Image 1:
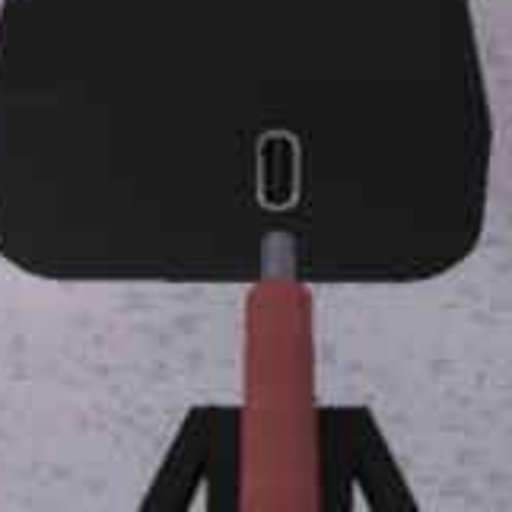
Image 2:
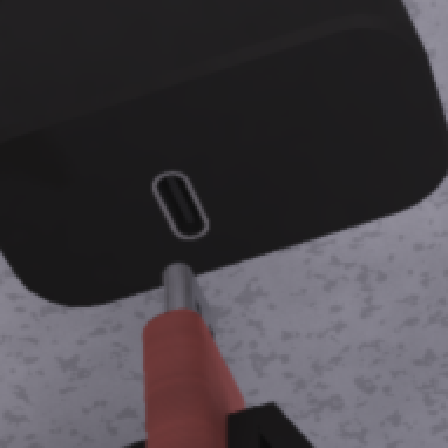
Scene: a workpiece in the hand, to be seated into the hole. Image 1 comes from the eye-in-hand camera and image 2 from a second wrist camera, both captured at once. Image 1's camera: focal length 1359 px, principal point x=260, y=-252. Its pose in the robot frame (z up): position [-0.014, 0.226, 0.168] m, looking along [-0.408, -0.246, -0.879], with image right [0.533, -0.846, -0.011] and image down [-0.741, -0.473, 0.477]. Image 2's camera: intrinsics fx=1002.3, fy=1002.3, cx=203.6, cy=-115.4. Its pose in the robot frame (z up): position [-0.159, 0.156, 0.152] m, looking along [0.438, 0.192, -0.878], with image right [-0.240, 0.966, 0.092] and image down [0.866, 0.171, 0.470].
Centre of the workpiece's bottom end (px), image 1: x=278, y=265
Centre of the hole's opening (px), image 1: x=277, y=170
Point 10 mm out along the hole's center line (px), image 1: x=277, y=263
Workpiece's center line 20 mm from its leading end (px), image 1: x=279, y=504
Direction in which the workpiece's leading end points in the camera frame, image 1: [0.01, -0.48, 0.88]
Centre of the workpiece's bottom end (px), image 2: x=188, y=292
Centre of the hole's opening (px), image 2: x=181, y=205
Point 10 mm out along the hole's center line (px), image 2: x=189, y=291
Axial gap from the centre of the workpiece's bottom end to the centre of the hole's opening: 10.2 mm
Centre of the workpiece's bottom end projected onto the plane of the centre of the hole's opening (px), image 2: x=180, y=205
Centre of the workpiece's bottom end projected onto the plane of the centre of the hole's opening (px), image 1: x=278, y=171
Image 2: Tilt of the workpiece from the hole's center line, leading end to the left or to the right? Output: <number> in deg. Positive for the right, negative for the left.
0
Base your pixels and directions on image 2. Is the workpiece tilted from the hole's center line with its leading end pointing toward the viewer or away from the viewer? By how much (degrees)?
0°
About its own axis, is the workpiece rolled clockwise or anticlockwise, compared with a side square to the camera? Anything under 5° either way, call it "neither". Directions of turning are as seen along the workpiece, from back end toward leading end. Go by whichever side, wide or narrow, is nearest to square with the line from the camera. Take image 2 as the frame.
Anticlockwise
